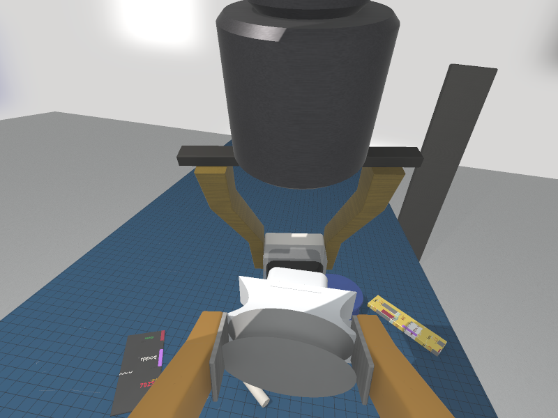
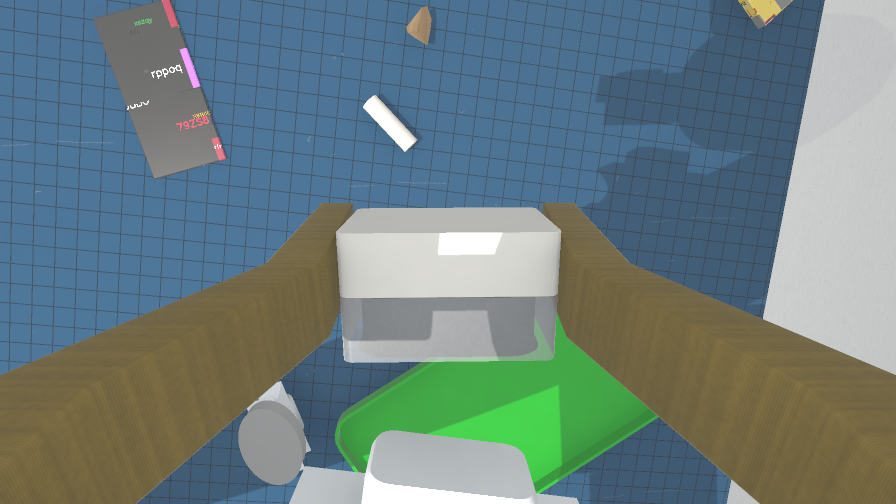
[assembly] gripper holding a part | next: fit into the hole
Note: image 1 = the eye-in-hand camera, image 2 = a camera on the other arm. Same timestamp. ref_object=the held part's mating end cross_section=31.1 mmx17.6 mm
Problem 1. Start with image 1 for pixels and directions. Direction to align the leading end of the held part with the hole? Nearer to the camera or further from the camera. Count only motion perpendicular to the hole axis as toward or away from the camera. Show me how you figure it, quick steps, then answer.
Image 1: tip at (297, 281), hole at (294, 273)
Image 2: tip at (452, 462), hole at (448, 332)
Let g be the gap along the axis, d the offset away from image 1's camera, and s the offset to the right in image 1
s ≈ 1.7 mm
In image 1 it looks 4.3 mm out along the axis: 0.74 g + 0.68 d = 4.3
In image 2 it looks 24.0 mm out along the axis: 0.91 g - 0.41 d + 0.03 s = 24.0
Solving: g = 19.6 mm, d = -15.0 mm
Answer: further

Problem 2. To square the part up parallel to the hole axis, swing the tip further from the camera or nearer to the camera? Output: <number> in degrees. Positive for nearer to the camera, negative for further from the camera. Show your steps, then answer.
If it were straight, the part would be seen about 49° from end-on
It's seen about 45° from end-on
Its tail end leans 49 - 45 = 4° nearer to the camera, so its tip points further from the camera
Answer: 4

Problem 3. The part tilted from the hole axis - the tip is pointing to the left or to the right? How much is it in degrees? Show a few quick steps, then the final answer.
Tip at (297, 281)
30 mm back along its center line: (290, 329)
If it were straight, that would be at (300, 333)
The difference has a component of 9.6 px to the left
At about 2.22 px/mm, that's 9.6 / 2.22 = 4.3 mm
Its tail end leans asin(4.3 / 30) = 8° that way, so its tip points to the right
Answer: 8° right
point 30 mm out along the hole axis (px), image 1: (296, 315)
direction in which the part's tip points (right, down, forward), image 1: [0.16, -0.50, 0.85]
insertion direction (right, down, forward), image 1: [0.01, -0.57, 0.82]
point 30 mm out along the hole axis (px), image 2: (448, 456)
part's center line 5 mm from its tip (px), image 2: (448, 485)
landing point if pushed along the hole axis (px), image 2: (452, 367)
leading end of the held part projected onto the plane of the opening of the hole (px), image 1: (296, 255)
